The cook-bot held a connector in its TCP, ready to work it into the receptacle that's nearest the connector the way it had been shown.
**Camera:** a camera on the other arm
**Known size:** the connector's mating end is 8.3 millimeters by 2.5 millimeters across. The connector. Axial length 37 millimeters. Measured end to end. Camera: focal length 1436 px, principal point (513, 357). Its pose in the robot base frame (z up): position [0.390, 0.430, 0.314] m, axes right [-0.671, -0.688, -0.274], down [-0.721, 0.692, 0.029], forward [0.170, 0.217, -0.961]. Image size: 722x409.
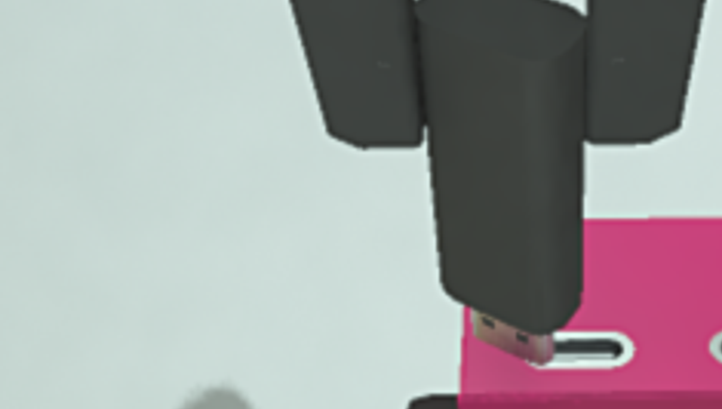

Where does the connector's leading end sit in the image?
(513, 344)
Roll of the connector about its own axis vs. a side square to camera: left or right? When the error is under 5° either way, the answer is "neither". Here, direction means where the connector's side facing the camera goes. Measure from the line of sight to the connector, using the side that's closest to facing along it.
left
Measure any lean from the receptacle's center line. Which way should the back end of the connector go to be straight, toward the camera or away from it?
Away from the camera, by 6°.
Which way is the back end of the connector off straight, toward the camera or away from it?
Toward the camera, by 6°.
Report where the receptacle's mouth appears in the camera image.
(577, 350)
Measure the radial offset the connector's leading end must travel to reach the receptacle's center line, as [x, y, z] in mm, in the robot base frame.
[-3.6, -4.3, -1.8]
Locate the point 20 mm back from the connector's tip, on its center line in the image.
(506, 186)
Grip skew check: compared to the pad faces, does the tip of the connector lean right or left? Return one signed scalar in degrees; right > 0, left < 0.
0
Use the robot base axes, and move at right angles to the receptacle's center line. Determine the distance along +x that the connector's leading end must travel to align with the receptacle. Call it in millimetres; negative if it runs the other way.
-4
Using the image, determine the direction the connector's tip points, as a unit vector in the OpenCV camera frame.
[0.03, 0.64, 0.77]
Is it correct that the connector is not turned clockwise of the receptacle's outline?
No
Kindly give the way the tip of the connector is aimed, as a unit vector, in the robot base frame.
[-0.35, 0.59, -0.73]
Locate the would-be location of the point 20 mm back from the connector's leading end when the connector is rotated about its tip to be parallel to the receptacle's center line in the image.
(506, 170)
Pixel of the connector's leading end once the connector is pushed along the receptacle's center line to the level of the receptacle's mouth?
(513, 354)
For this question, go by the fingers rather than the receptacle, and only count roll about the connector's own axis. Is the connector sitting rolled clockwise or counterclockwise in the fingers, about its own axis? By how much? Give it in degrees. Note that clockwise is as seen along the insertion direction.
31° clockwise
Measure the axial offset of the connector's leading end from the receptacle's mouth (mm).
1
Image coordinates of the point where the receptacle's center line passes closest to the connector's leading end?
(577, 340)
